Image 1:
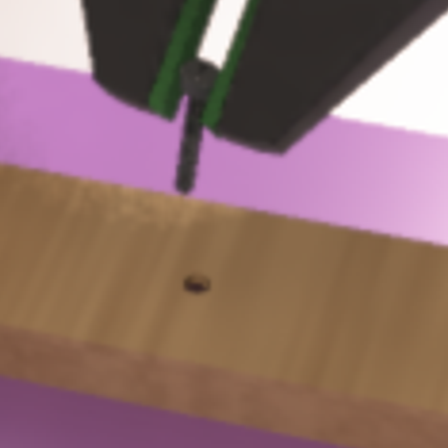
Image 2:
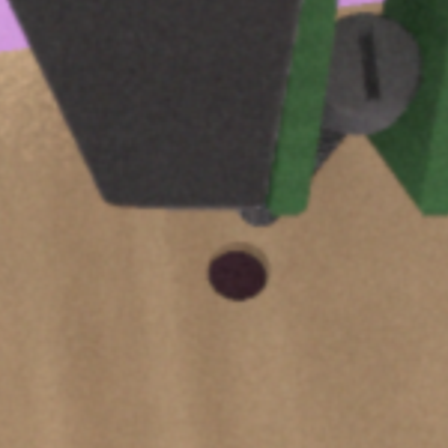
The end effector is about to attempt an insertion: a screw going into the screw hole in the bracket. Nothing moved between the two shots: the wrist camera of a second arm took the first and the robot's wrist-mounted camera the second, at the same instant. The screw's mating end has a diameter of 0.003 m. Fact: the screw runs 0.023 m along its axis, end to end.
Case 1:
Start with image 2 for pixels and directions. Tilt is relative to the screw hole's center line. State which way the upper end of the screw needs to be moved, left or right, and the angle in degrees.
Left, 8 degrees
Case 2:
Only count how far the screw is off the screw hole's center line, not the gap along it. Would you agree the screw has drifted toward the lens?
Yes
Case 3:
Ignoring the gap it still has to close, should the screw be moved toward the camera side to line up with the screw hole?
No
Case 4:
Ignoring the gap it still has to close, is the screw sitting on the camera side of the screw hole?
Yes
